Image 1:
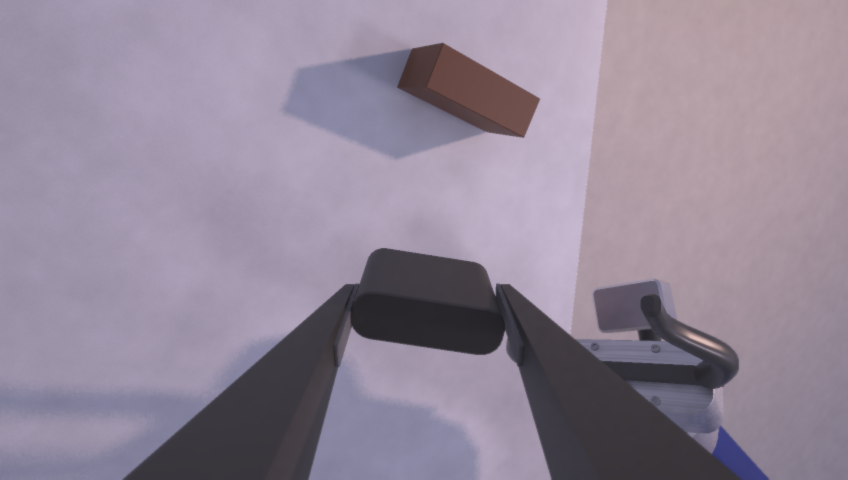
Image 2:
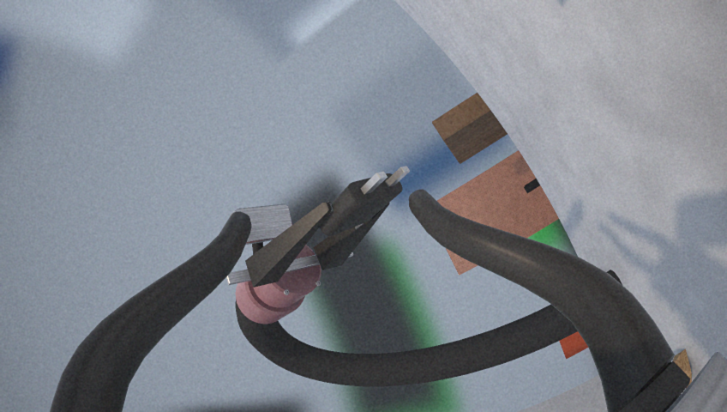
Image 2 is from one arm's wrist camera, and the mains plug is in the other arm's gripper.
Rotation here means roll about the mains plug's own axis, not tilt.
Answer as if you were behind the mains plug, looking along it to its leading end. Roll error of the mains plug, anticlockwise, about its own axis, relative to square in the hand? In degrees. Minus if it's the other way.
-9

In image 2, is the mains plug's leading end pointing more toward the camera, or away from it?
toward
